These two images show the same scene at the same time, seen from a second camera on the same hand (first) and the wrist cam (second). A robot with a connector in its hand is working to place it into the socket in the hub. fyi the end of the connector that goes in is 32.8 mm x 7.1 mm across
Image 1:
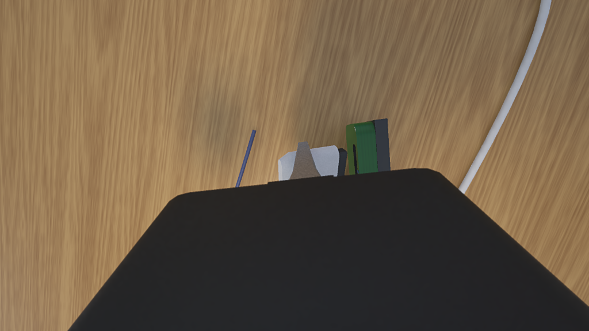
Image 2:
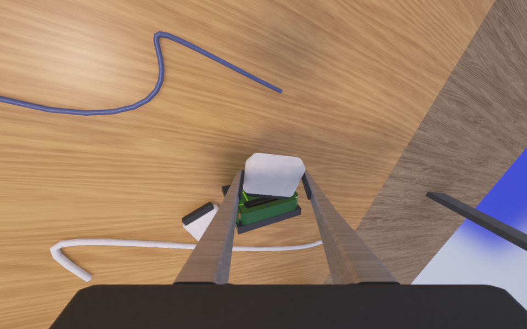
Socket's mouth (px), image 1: (356, 169)
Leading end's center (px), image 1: (341, 172)
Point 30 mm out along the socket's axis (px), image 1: (312, 174)
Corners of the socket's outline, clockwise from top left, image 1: (352, 145), (355, 145), (359, 195), (356, 192)
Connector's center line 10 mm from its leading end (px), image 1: (328, 174)
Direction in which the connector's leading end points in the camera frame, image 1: [0.94, -0.16, 0.30]
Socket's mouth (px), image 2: (264, 200)
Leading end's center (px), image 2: (267, 194)
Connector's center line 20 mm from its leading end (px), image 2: (271, 179)
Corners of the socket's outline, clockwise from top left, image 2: (243, 202), (279, 192), (283, 198), (246, 208)
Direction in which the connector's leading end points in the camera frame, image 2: [-0.13, 0.64, 0.76]
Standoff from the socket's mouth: 1.04 cm
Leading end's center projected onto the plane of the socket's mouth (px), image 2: (267, 204)
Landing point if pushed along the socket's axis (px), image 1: (357, 170)
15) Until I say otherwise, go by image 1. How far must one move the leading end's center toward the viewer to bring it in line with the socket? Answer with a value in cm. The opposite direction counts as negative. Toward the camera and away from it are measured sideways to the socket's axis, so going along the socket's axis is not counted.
-0.56
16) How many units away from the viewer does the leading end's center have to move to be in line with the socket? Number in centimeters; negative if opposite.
0.56
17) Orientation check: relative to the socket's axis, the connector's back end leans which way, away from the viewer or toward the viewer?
Toward
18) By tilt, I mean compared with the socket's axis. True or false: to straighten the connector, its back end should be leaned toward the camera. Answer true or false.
false
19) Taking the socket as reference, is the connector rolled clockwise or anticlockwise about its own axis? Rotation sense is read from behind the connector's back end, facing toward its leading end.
Clockwise
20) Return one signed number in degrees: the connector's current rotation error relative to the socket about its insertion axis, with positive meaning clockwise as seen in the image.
22
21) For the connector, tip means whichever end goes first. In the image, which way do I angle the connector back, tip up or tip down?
Tip down
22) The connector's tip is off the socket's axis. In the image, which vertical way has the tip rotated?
Up
